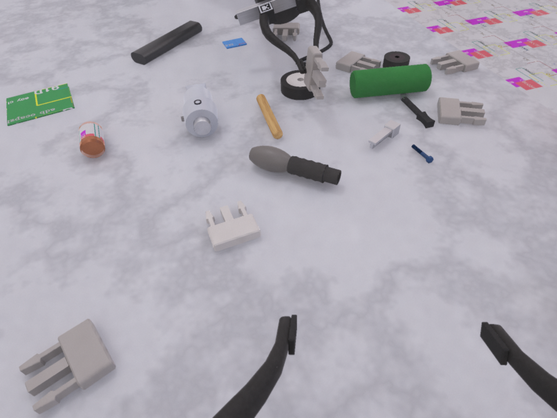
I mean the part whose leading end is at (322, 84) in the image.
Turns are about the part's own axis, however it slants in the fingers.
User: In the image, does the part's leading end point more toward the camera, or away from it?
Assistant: toward

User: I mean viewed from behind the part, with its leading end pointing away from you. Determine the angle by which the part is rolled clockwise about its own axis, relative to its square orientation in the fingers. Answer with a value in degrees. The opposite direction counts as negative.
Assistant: -20
